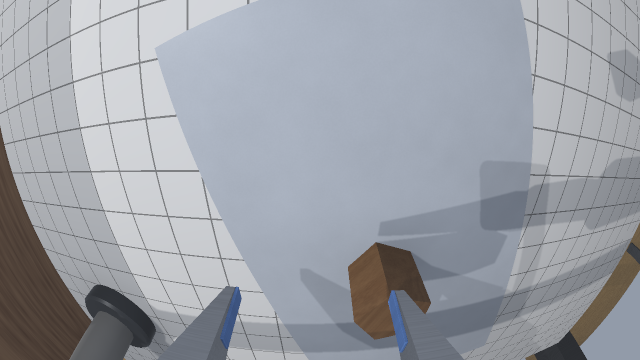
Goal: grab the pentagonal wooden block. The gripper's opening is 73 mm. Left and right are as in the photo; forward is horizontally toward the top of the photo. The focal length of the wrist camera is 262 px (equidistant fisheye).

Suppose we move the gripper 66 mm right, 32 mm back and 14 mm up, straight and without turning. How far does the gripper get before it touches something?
All the way
